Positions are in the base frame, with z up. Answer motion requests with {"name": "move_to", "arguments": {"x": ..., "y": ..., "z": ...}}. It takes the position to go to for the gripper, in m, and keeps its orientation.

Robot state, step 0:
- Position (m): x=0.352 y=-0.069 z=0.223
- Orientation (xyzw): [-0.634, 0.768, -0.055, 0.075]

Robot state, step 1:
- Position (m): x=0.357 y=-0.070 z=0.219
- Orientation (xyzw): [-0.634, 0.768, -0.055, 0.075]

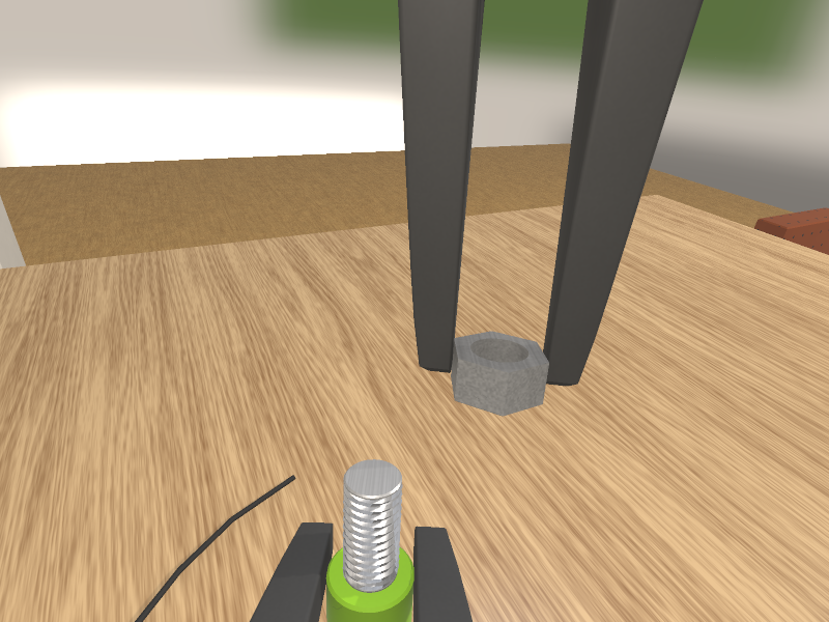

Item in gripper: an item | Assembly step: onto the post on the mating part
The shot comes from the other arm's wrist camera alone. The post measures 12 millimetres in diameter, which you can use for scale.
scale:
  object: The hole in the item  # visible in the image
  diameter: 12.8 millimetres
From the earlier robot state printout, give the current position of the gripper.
x=0.357 y=-0.070 z=0.219
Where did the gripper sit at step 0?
x=0.352 y=-0.069 z=0.223
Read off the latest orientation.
[-0.634, 0.768, -0.055, 0.075]
